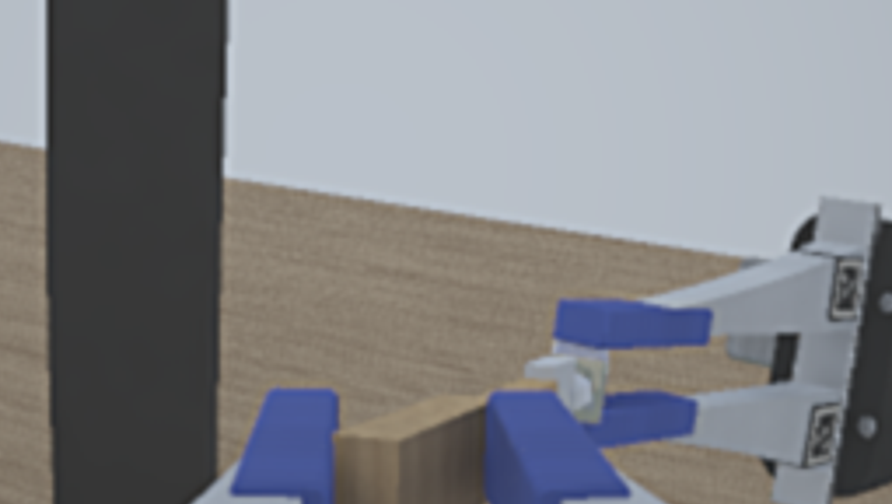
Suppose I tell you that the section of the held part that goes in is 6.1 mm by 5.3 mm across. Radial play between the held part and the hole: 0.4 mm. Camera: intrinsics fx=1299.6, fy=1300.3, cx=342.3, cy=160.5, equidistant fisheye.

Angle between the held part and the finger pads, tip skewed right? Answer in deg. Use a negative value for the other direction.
+22
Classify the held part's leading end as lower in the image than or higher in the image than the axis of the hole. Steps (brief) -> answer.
Tip at x=576, y=390, hole at x=575, y=388
Gap along the axis ≈ 29.2 mm
Pushed straight in, it lands at x=578, y=365
Its miss has a component of 23.0 px up in the image
Scale that way ≈ 5.37 px/mm
Offset = 23.0 / 5.37 = 4.3 mm
Final answer: higher
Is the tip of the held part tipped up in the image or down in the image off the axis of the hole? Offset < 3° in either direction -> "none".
none
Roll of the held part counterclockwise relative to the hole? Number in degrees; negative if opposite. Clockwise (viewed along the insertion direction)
+7
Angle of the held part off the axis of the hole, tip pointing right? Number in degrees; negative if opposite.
+12
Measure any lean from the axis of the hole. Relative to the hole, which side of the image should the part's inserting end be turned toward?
Left
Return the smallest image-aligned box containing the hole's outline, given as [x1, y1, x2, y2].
[557, 370, 592, 406]
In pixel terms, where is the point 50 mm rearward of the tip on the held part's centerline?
x=488, y=436
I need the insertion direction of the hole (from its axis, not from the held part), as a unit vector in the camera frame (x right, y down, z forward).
[0.19, 0.02, 0.98]
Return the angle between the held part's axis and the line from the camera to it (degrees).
14°
